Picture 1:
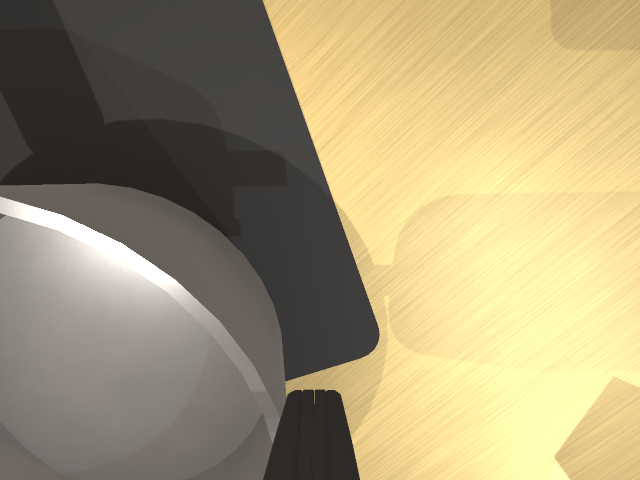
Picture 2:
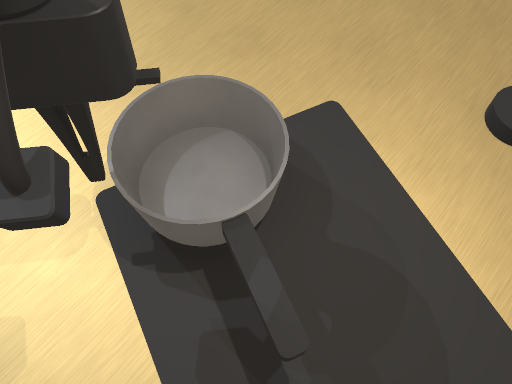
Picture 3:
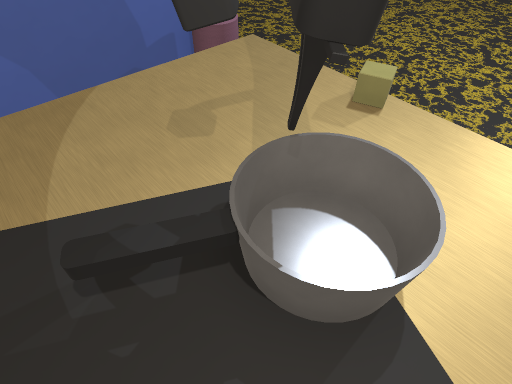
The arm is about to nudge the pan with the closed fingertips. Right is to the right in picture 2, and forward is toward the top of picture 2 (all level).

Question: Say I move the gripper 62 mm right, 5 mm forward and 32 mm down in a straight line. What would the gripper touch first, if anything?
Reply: The pan
